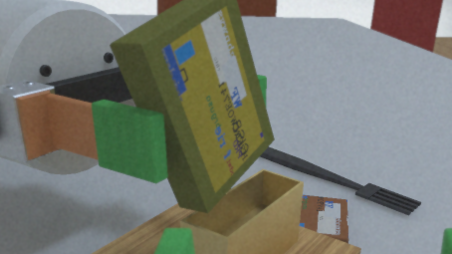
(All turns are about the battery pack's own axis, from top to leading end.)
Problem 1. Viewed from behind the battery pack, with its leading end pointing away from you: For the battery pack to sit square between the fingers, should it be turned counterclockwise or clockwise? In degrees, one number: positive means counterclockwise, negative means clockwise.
1

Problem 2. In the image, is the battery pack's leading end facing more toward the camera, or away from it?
away
